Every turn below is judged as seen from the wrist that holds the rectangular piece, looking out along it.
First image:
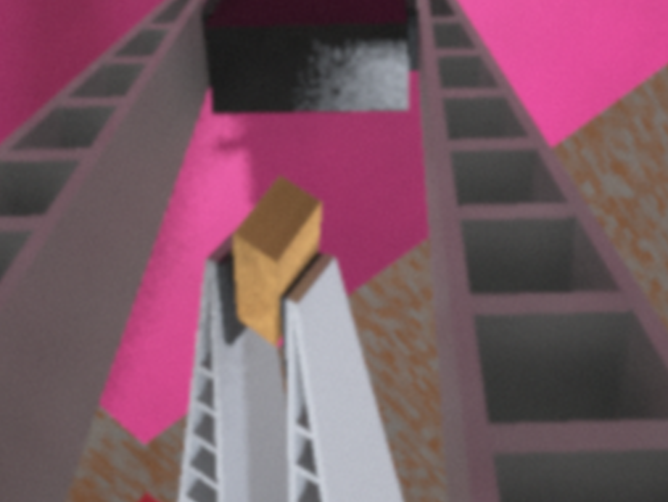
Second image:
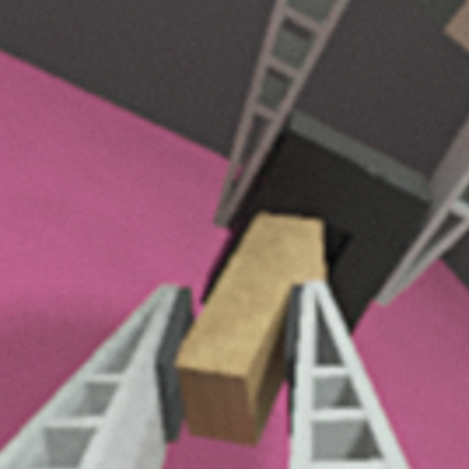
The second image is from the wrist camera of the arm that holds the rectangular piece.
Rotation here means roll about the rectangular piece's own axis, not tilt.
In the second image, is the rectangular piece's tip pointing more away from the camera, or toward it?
Away
